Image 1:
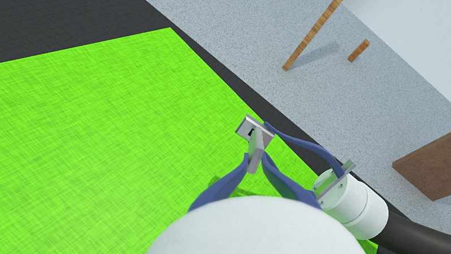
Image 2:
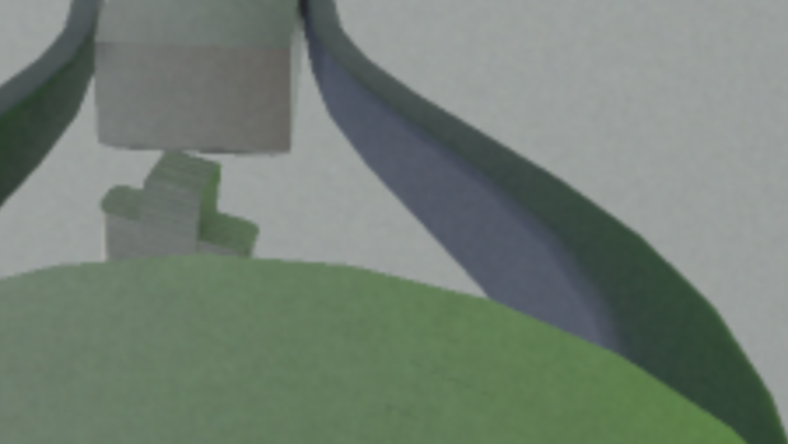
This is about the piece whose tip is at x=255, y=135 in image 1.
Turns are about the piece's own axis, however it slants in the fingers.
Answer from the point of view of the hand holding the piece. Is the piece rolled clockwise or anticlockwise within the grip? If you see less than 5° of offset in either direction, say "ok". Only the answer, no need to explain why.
Clockwise
